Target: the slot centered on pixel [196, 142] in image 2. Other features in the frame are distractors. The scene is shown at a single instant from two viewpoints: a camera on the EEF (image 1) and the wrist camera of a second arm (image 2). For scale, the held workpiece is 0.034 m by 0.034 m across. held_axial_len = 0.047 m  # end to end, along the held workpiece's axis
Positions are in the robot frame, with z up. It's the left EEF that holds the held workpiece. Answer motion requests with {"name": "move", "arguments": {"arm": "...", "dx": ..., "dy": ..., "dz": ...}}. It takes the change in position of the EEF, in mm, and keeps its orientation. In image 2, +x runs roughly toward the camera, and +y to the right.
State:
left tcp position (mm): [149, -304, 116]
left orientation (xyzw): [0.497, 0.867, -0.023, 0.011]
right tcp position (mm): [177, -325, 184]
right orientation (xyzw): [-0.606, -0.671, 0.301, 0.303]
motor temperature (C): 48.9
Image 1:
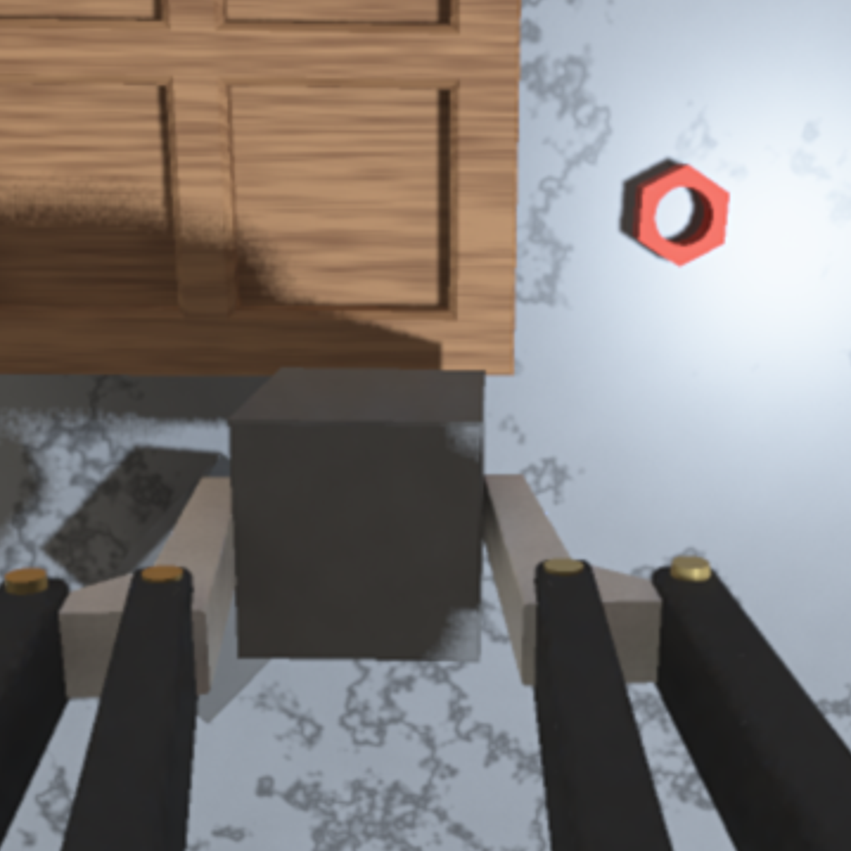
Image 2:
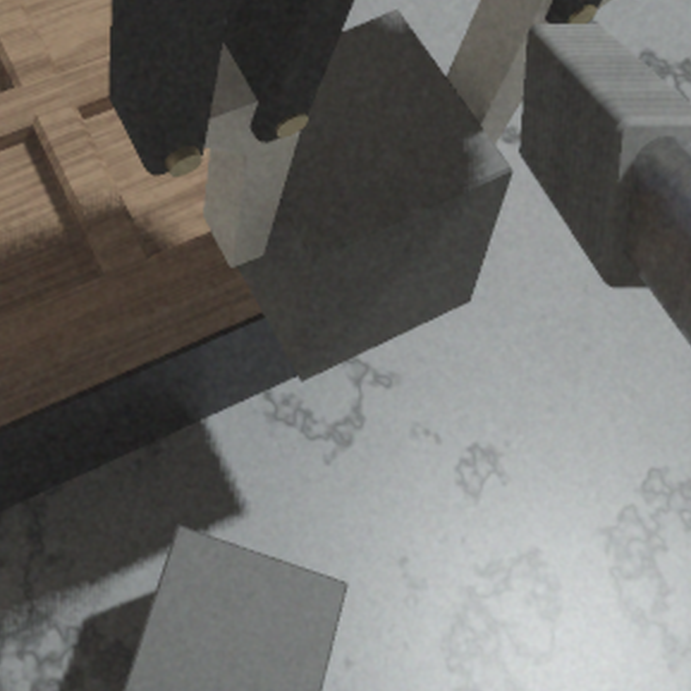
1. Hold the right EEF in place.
{"name": "move", "arguments": {"arm": "right", "dx": 0, "dy": 0, "dz": 0}}
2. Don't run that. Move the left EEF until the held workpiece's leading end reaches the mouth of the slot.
{"name": "move", "arguments": {"arm": "left", "dx": -33, "dy": -28, "dz": -17}}
